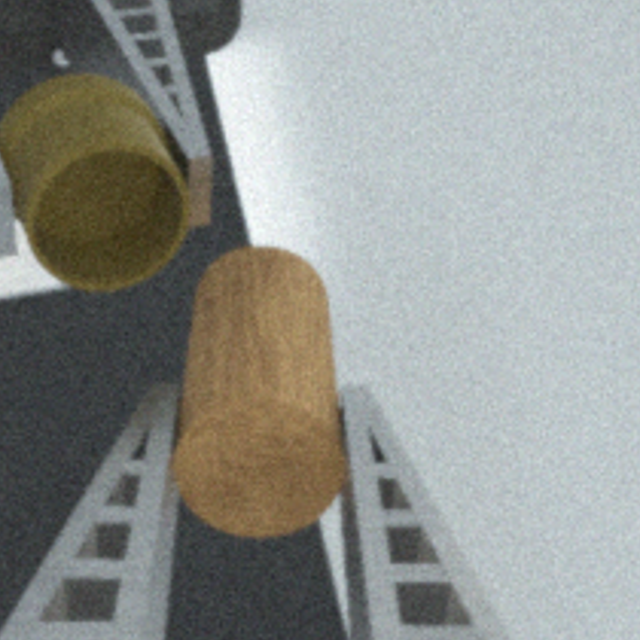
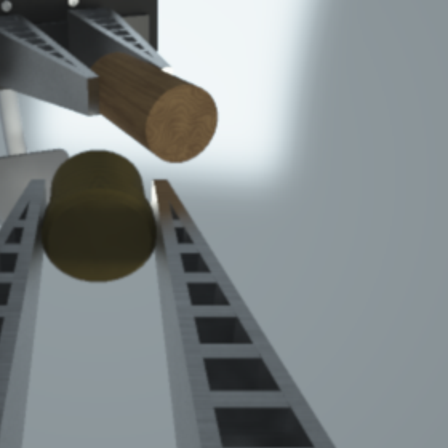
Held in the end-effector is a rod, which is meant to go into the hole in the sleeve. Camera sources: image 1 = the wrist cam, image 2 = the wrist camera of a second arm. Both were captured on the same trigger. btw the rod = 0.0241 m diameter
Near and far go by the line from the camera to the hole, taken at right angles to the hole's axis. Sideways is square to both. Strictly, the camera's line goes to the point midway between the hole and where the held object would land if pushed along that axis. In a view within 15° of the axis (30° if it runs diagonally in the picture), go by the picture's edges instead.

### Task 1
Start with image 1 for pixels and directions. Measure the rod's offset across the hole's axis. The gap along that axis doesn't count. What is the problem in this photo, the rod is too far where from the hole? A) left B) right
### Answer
B

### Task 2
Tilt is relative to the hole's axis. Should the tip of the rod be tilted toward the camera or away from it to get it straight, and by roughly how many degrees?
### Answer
Toward the camera, 15.4°

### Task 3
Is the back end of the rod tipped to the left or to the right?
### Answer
left

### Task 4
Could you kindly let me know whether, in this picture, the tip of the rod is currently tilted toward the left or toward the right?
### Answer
The tip is tilted toward the right.

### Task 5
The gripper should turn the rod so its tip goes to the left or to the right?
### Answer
So the tip goes to the left.

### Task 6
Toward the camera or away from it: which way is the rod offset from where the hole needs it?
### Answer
Away
